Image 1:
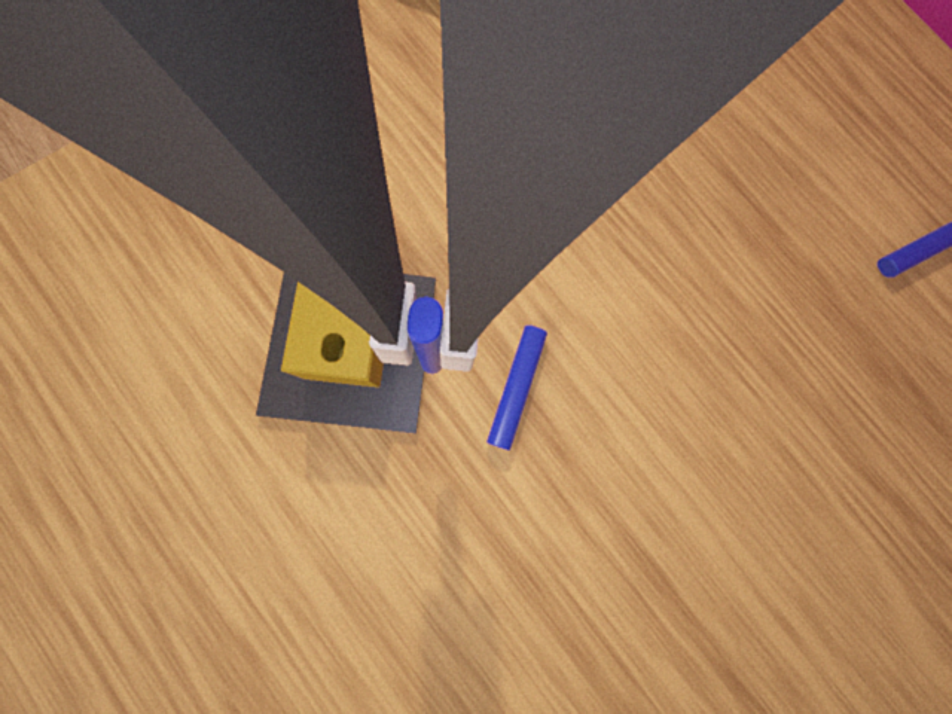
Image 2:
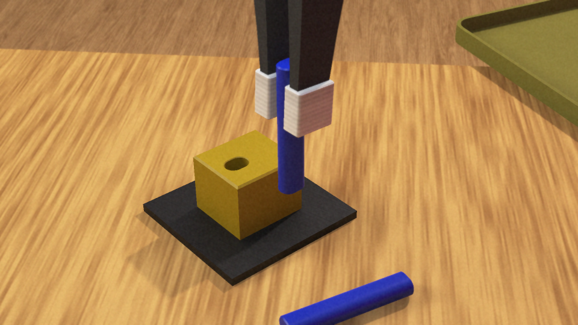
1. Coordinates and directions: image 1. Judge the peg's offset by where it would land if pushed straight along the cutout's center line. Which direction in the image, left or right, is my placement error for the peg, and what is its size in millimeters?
Right, 39.3 mm
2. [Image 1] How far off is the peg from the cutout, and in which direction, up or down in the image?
5.4 mm down
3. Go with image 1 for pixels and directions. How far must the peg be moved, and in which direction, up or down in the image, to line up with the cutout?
5.4 mm up
